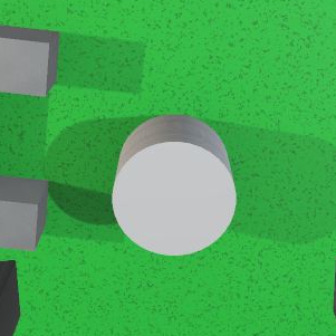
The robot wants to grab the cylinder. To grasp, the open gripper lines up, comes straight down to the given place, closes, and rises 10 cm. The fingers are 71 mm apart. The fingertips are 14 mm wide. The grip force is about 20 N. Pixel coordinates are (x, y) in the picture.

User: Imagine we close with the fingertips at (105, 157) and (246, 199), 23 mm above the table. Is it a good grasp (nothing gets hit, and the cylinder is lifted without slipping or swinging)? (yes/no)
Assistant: yes
